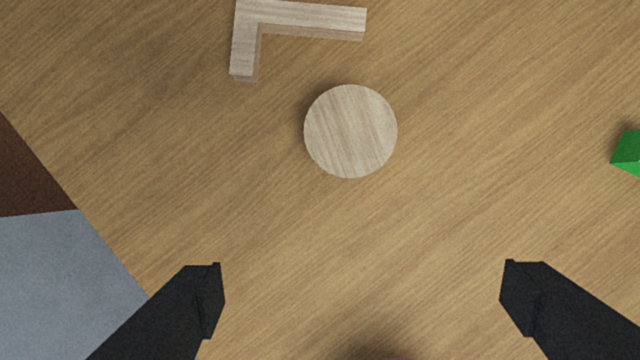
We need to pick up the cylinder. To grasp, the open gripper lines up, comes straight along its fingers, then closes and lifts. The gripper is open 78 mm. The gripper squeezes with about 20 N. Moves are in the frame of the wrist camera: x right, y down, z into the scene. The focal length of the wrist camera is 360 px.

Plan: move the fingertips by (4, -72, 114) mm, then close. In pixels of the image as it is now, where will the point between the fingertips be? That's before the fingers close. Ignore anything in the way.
(345, 107)

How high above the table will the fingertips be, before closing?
24 mm

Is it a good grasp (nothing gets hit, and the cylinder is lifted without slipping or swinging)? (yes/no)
yes
